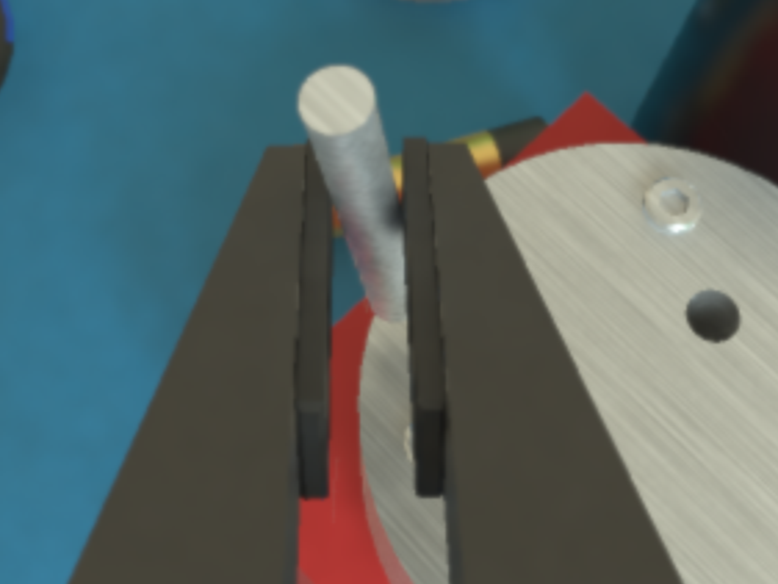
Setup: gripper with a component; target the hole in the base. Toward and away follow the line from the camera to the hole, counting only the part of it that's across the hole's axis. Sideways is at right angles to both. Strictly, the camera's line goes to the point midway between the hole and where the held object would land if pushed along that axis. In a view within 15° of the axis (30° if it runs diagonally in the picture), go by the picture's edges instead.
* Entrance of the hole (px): (713, 315)
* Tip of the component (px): (395, 296)
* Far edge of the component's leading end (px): (405, 272)
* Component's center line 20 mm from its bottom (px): (374, 226)
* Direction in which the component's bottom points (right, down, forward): [0.10, 0.48, 0.87]
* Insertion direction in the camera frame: [-0.01, 0.50, 0.87]
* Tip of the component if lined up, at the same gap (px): (738, 279)
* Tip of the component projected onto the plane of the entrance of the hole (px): (394, 332)
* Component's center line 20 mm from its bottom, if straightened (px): (398, 222)
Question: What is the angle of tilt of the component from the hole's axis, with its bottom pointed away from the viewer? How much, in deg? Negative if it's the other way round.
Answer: 3
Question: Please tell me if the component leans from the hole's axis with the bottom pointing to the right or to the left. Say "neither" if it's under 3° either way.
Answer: Right
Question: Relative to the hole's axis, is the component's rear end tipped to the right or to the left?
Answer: Left
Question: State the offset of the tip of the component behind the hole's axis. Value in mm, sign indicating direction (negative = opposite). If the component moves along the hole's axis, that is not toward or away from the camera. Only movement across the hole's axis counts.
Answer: -15.4
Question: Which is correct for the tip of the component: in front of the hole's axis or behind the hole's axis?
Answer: In front
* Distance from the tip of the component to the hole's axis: 34.9 mm
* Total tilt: 6°
